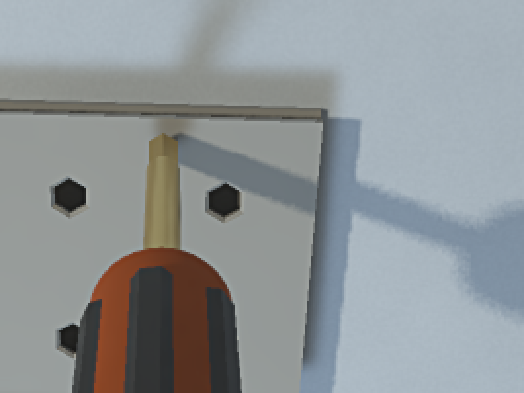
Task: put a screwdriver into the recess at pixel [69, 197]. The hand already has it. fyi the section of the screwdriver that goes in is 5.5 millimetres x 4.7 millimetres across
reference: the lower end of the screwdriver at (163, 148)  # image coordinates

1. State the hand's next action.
Swing the screwdriver's rear end 3° left and 2° closer to the camera, pivoting on its leading end. Shift the screwdriver 13 mm left and 13 mm farther from the camera. Then slide it straight in.
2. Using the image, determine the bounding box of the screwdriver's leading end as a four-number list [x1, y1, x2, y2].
[148, 133, 177, 163]
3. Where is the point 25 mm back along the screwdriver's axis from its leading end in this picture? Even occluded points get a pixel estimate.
(162, 212)
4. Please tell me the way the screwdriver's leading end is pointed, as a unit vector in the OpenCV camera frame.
[0.02, -0.61, 0.79]
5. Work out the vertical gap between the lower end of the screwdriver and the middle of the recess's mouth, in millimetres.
3
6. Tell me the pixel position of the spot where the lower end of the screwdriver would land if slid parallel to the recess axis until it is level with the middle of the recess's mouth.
(164, 143)
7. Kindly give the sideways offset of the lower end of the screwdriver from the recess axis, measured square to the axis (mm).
19
